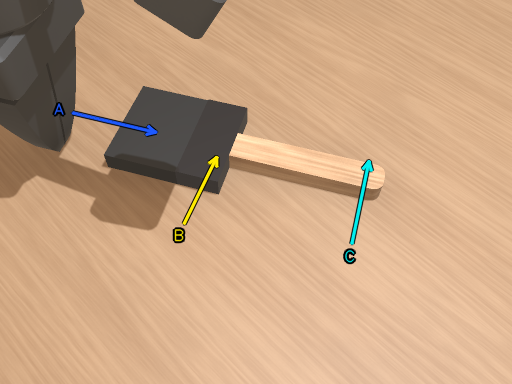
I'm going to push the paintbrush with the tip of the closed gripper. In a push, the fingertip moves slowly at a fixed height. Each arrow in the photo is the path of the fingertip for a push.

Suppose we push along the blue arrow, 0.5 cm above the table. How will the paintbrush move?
It slides along with almost no turn.
